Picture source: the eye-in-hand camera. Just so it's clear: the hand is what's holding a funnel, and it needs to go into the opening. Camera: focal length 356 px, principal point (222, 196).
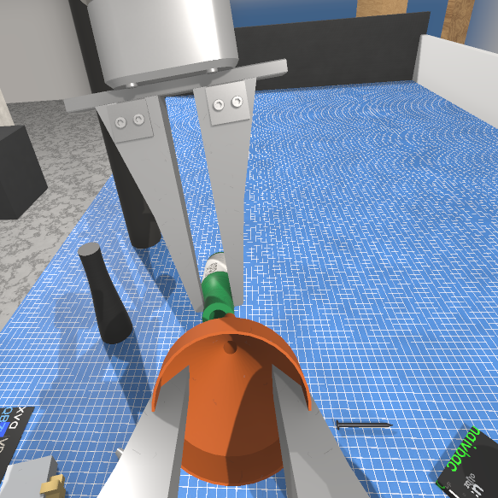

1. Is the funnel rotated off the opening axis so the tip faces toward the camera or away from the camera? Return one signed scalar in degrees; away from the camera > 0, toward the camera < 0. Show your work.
Tip at (229, 318)
50 mm back along its center line: (230, 378)
If it were straight, that would be at (230, 381)
The difference has a component of 3.7 px toward the camera
At about 2.91 px/mm, that's 3.7 / 2.91 = 1.3 mm
Its rear end leans asin(1.3 / 50) = 1° that way, so its tip points away from the camera
Final answer: 1
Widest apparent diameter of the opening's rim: 19 px
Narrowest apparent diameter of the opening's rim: 18 px
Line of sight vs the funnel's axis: 22 deg
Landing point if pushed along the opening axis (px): (229, 316)
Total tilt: 1 deg
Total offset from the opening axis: 5.6 mm
